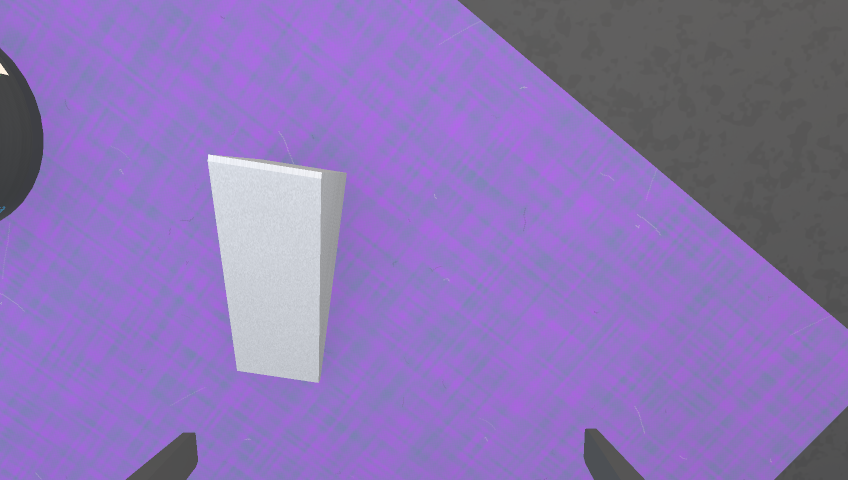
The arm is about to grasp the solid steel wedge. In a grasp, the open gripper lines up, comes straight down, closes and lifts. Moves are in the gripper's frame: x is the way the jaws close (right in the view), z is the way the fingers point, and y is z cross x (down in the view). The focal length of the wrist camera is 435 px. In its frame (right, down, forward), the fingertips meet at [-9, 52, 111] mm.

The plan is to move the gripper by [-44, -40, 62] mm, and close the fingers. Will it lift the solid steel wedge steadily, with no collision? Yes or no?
Yes
